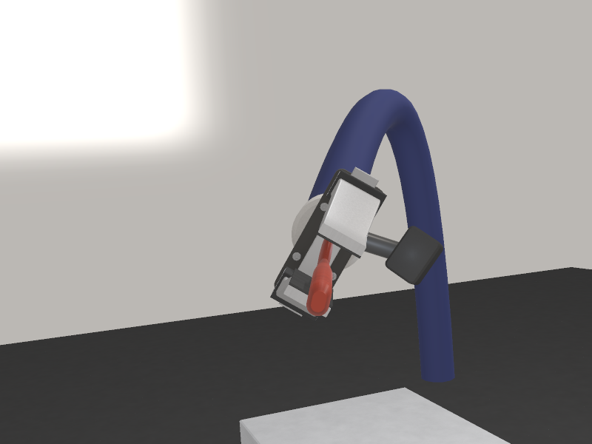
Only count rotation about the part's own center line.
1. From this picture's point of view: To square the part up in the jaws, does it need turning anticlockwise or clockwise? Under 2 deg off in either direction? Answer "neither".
clockwise
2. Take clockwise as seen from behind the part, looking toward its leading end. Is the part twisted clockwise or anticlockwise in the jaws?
clockwise
